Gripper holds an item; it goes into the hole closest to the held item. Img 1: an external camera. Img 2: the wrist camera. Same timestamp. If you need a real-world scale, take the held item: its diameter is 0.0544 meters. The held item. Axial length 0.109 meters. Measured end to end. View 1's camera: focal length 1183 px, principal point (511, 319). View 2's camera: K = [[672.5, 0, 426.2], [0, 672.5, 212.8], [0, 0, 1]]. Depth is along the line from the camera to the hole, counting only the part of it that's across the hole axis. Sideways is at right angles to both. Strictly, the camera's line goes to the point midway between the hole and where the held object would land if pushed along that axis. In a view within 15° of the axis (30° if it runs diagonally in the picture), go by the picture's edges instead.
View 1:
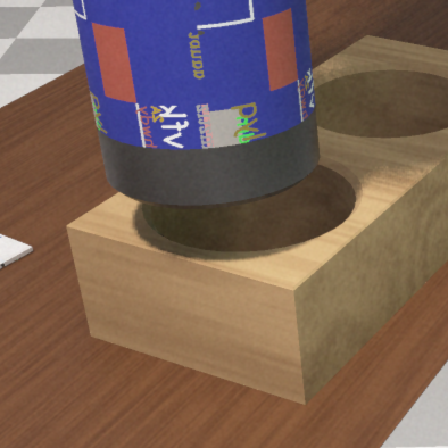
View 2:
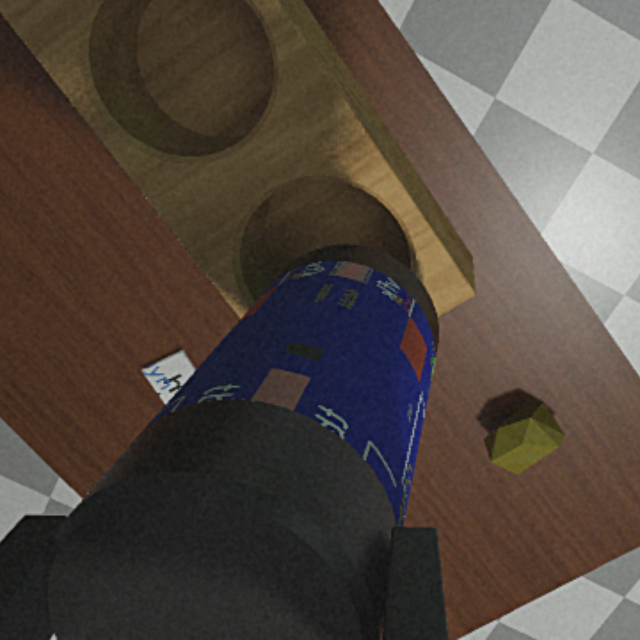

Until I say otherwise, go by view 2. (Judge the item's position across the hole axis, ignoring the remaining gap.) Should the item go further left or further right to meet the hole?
left
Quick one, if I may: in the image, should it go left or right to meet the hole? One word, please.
left
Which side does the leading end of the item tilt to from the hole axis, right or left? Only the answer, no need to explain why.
Right
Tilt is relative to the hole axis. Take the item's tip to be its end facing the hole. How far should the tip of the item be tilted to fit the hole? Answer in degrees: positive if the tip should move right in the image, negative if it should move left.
-4.4°
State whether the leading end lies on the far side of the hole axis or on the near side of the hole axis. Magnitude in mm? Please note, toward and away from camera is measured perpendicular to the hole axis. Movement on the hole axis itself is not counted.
Far side, 8.2 mm
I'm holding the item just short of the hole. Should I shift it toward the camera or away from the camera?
I should shift it toward the camera.
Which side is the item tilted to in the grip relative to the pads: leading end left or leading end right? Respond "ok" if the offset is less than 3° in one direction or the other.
Right
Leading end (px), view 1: (215, 168)
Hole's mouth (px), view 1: (253, 196)
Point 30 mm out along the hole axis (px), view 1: (241, 96)
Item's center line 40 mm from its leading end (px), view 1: (194, 16)
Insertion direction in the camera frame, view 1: [-0.02, 0.83, 0.56]
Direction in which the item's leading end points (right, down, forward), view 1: [0.01, 0.87, 0.50]
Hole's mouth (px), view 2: (324, 265)
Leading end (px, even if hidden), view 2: (352, 325)
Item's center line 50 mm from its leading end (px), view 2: (307, 416)
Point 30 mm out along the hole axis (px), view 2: (305, 304)
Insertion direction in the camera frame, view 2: [0.03, -0.29, 0.96]
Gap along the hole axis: 16.9 mm
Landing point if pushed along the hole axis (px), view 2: (359, 302)
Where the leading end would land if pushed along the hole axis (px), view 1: (223, 225)
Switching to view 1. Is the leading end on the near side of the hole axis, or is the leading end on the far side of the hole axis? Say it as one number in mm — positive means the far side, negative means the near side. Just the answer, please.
-14.7
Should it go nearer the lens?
No
